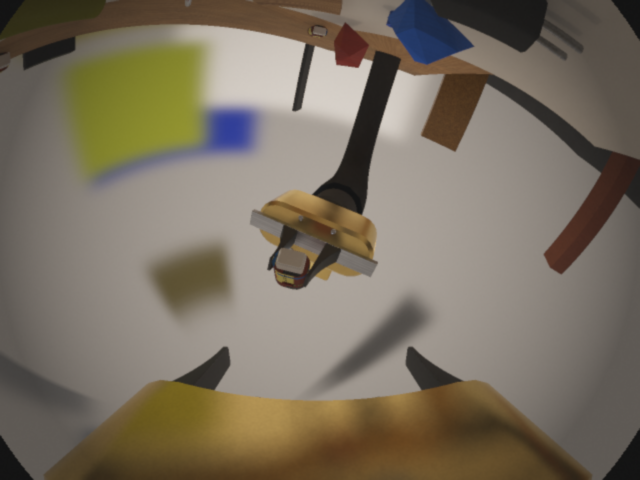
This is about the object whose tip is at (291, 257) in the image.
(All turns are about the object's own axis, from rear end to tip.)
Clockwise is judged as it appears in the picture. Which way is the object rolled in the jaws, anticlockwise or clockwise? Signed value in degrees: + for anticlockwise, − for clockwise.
12
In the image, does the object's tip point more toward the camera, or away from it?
toward
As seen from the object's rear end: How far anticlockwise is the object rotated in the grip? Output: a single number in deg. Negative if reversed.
-12
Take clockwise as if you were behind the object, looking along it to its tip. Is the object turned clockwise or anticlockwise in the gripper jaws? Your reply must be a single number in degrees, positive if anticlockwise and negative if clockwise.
-12
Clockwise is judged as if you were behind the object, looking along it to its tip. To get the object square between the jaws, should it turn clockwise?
no
